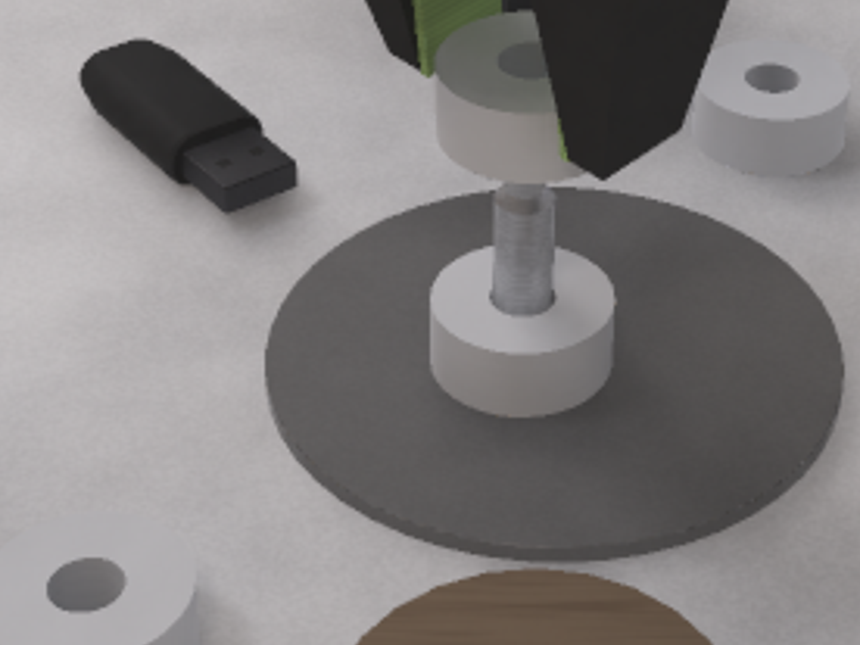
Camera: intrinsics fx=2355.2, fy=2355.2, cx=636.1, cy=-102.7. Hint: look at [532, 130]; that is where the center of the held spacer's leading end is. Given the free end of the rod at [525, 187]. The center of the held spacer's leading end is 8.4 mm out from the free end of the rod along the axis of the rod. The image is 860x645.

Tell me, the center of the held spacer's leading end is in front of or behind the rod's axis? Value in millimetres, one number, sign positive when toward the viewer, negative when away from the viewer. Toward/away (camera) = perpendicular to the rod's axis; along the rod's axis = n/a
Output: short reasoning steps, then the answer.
Bottom at [532, 130], rod at [525, 187]
Gap along the axis ≈ 8.4 mm
Pushed straight on, it lands at [530, 187]
Its miss has a component of 0.6 px away from the viewer
Scale that way ≈ 4.49 px/mm
Offset = 0.6 / 4.49 = 0.1 mm
Answer: -0.1
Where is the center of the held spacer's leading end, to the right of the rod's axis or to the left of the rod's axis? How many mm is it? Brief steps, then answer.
Bottom at [532, 130], rod at [525, 187]
Gap along the axis ≈ 8.4 mm
Pushed straight on, it lands at [530, 187]
Its miss has a component of 5.5 px to the right
Scale that way ≈ 8.04 px/mm
Offset = 5.5 / 8.04 = 0.7 mm
Answer: right, 0.7 mm
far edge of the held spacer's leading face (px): [532, 79]
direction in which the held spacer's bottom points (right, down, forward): [-0.02, 0.88, 0.47]
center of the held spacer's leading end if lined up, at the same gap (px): [526, 130]
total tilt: 2°
